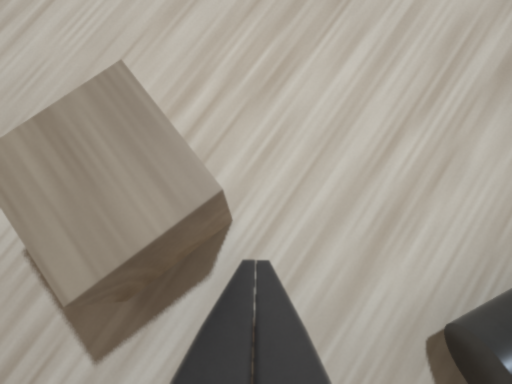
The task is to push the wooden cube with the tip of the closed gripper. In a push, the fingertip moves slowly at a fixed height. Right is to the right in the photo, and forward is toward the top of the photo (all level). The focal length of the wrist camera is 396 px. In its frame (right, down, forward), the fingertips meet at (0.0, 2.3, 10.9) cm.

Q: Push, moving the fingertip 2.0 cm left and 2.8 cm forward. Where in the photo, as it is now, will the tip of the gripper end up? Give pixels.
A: (185, 176)

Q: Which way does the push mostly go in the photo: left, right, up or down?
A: up

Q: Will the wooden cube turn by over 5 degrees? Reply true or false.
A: true

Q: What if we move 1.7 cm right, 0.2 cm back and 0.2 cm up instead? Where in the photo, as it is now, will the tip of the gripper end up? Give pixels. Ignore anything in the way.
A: (319, 282)
